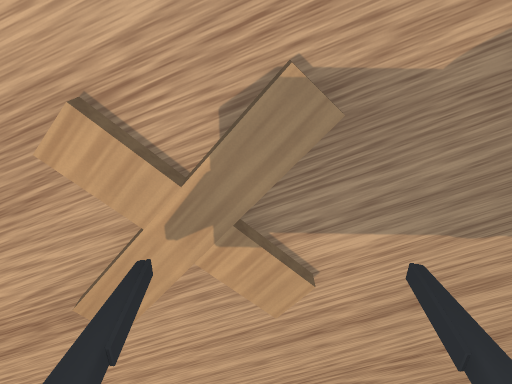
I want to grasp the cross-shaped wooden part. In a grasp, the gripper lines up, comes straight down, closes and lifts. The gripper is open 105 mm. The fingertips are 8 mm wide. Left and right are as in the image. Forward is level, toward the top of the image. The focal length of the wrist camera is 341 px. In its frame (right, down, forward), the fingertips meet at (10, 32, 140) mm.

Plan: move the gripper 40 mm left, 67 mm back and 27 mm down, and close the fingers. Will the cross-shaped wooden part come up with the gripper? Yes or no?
No
